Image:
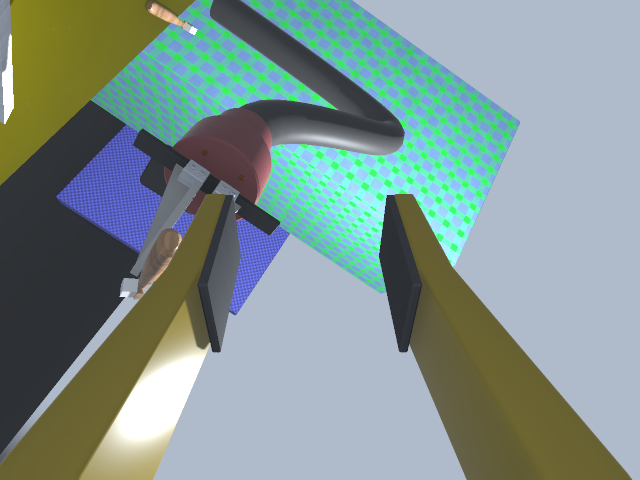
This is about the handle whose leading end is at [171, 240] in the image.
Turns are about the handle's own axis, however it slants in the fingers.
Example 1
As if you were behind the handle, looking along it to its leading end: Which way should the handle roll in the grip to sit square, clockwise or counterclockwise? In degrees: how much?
Counterclockwise, 27.0°

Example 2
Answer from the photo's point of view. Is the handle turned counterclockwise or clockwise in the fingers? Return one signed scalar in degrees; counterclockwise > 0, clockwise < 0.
27.0

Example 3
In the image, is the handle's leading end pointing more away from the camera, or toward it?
Toward
